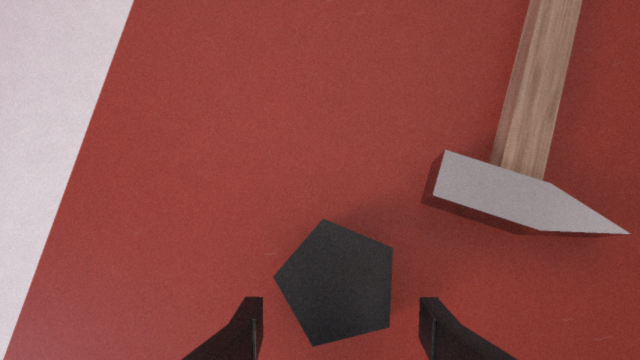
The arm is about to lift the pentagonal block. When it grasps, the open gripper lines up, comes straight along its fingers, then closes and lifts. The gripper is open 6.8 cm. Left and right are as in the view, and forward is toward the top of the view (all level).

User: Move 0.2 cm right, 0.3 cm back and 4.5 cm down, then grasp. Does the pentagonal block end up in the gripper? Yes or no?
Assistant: Yes

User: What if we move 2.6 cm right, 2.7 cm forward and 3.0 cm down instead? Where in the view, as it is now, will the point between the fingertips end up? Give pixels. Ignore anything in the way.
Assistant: (386, 255)

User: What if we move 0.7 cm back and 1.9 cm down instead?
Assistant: (339, 328)

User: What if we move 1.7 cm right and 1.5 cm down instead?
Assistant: (375, 313)

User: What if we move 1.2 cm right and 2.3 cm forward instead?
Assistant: (367, 263)
